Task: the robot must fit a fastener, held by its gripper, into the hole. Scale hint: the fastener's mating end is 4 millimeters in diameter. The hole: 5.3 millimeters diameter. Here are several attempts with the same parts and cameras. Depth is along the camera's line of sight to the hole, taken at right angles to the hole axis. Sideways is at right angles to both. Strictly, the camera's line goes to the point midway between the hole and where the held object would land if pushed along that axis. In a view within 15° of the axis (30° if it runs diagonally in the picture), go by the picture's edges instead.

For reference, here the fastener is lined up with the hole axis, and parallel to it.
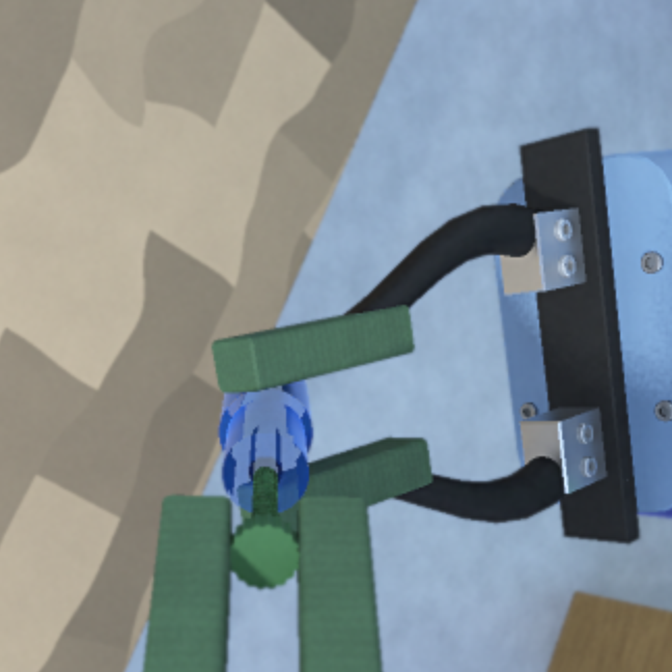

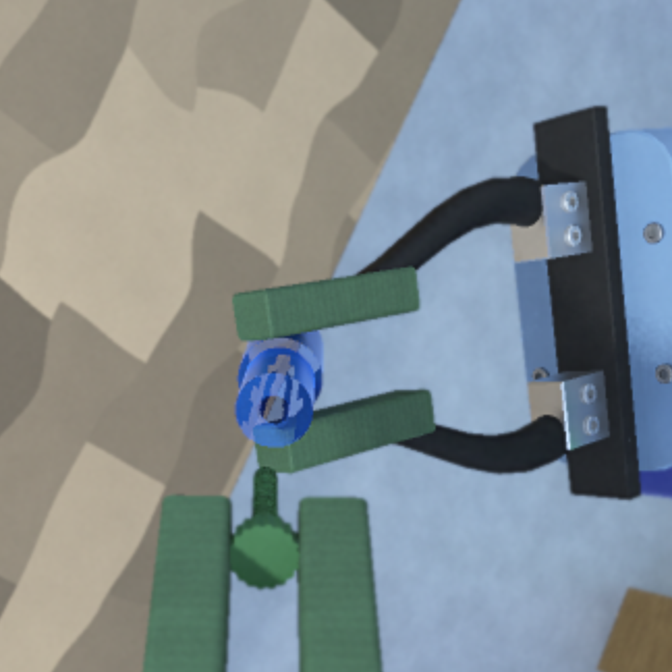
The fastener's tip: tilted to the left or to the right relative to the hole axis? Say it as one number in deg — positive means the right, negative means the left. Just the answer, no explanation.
-3.4

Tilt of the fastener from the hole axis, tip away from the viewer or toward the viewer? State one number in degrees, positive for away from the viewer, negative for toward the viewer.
1.1

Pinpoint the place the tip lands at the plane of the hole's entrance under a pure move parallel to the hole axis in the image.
[273, 430]

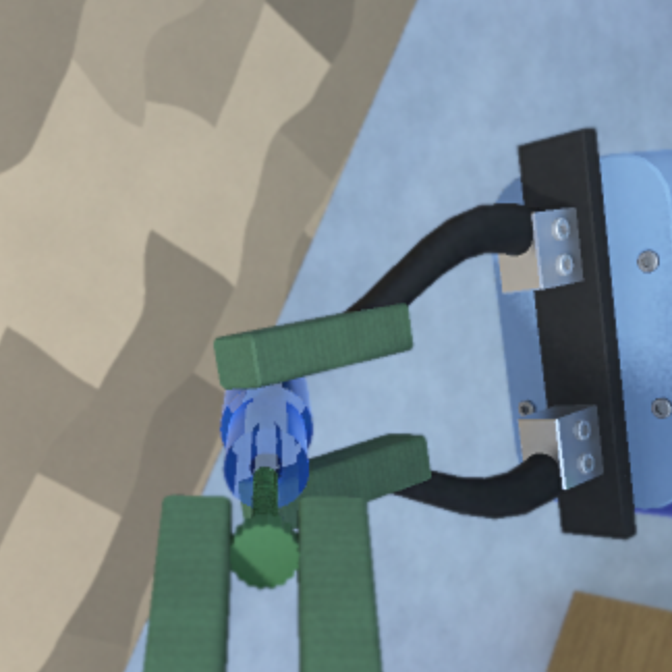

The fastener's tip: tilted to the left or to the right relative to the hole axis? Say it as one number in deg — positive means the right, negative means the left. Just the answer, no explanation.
0.0

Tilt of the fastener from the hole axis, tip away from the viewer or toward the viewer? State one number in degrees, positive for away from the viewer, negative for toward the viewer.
0.0

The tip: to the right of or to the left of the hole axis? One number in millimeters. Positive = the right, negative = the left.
-0.1

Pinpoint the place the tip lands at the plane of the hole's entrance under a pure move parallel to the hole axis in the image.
[265, 469]

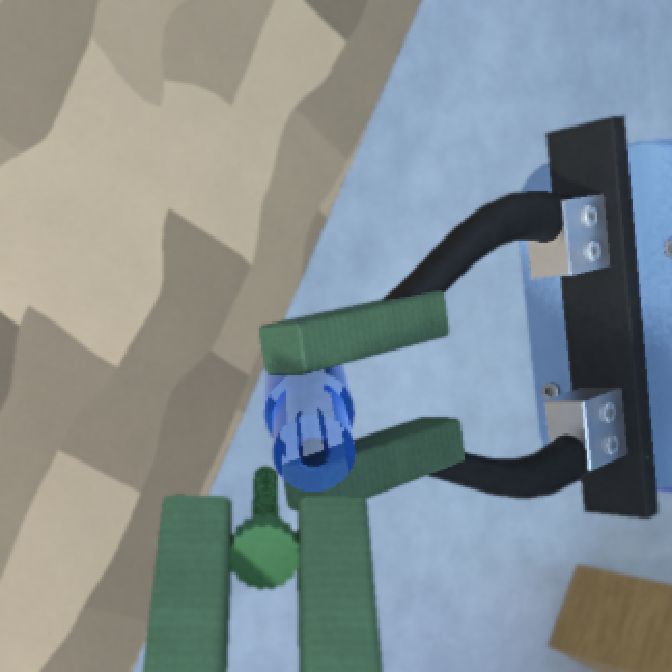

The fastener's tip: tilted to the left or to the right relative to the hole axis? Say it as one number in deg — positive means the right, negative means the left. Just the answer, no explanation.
0.0

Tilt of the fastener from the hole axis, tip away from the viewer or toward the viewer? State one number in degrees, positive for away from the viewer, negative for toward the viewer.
1.3

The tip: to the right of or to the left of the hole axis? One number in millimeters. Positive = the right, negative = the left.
-8.2

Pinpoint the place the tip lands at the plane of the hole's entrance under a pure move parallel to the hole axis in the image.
[266, 452]

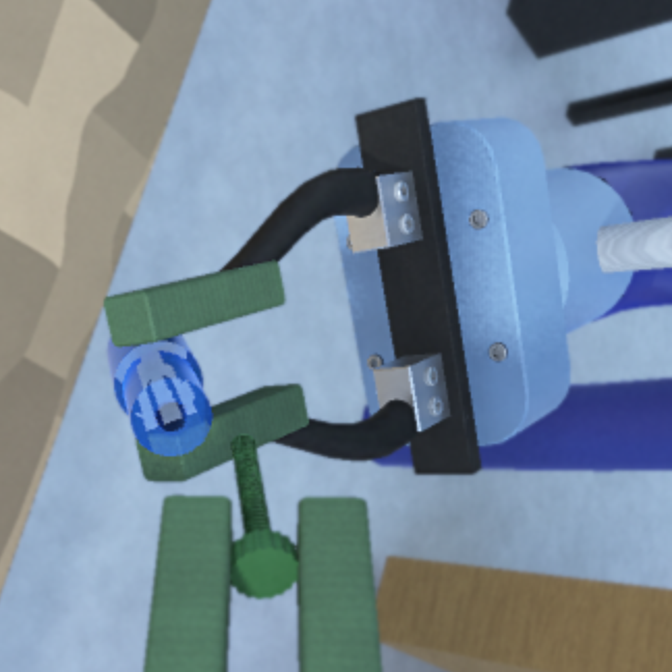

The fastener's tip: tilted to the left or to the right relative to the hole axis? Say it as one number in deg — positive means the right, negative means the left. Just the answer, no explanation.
10.6

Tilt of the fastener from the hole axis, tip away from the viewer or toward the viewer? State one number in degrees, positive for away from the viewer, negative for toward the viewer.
-13.8

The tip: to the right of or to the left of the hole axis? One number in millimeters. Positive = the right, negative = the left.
8.8

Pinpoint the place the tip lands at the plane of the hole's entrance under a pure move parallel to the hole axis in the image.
[224, 410]

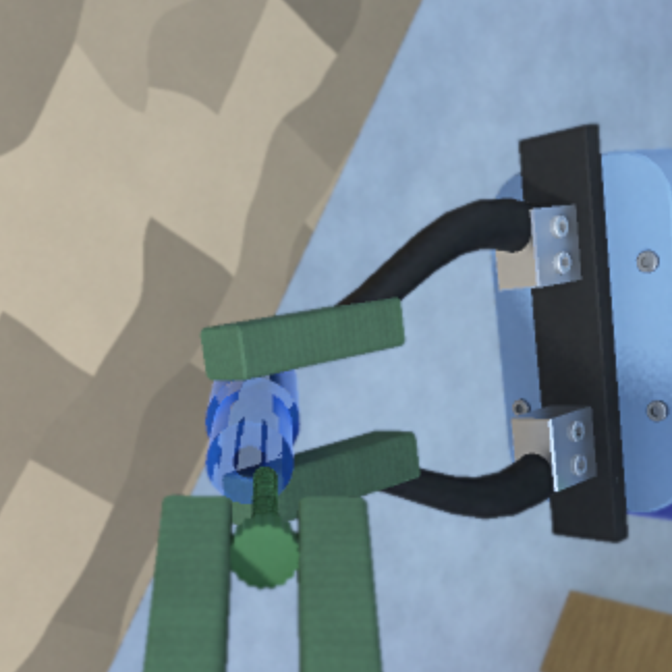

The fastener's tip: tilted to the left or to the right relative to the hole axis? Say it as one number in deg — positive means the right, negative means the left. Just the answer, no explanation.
-0.5

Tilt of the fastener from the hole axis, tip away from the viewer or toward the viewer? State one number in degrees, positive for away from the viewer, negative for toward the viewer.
0.5

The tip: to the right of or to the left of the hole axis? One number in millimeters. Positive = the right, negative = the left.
2.7

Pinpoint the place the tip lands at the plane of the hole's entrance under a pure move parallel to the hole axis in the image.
[265, 474]

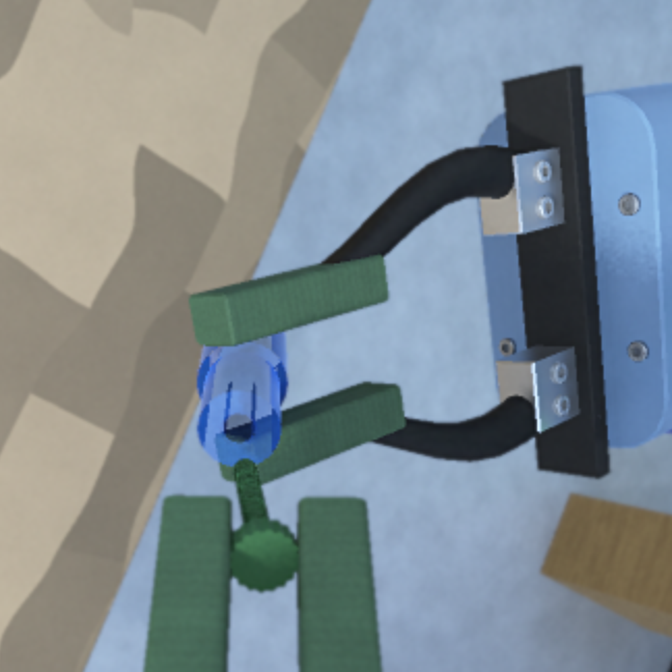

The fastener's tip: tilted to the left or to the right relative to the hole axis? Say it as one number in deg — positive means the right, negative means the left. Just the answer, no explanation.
-6.5

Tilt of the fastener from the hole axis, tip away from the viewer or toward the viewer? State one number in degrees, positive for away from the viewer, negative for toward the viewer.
2.3

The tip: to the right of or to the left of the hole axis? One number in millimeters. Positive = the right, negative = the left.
1.3

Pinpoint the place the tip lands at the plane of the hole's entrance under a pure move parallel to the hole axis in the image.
[246, 440]

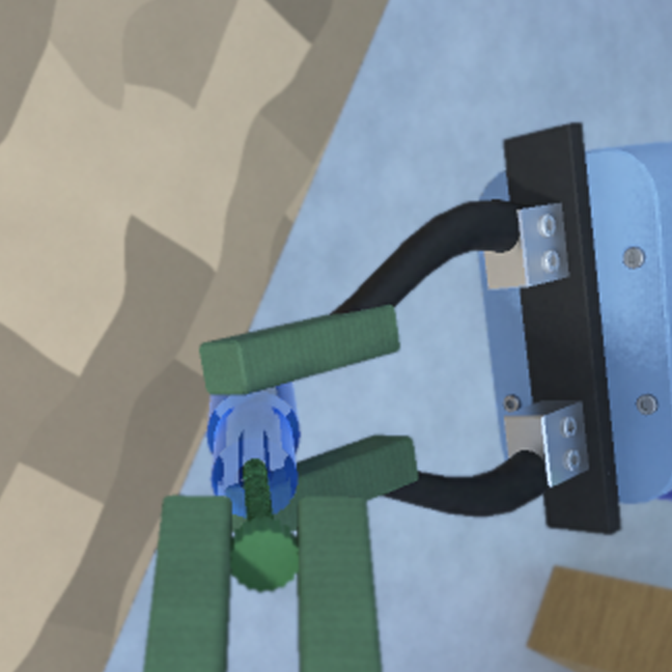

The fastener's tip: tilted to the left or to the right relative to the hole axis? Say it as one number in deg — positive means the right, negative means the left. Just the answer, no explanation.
-2.2

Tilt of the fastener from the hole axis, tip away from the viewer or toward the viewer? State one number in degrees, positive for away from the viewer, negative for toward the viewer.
-2.6

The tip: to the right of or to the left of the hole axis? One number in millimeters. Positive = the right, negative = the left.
0.1

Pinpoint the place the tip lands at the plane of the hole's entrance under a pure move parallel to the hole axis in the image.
[254, 464]
